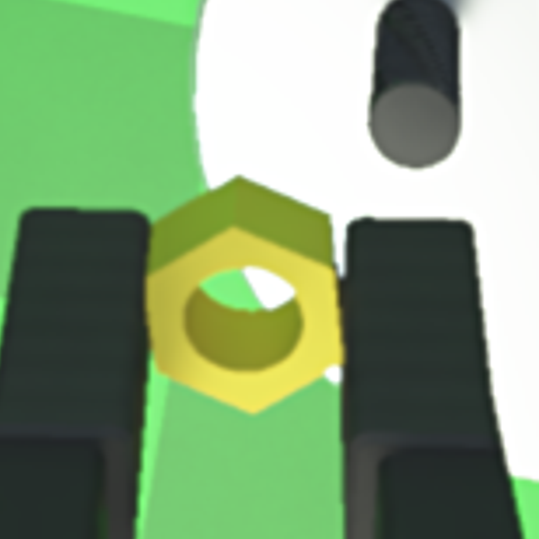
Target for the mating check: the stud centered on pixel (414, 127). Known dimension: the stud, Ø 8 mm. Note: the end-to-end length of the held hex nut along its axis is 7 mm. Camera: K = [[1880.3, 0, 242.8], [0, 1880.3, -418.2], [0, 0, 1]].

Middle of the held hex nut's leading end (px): (248, 259)
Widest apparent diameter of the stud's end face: 97 px
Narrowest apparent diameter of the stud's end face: 89 px
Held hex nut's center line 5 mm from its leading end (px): (244, 304)
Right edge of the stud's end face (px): (462, 134)
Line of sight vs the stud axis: 26°
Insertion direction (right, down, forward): [0.10, -0.17, 0.98]
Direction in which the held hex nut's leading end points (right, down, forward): [0.05, -0.27, 0.96]
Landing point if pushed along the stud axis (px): (270, 144)
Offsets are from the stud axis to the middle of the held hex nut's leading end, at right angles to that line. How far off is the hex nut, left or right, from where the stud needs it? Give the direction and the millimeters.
11.2 mm left
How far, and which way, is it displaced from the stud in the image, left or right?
11.2 mm left
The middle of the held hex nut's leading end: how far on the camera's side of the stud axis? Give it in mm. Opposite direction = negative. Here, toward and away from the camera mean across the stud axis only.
-3.1
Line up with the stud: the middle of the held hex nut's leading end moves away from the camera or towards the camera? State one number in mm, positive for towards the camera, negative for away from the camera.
3.1
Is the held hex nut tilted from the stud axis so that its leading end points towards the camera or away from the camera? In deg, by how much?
Towards, 6°
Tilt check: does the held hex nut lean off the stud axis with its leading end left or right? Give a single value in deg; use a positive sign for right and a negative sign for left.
-3
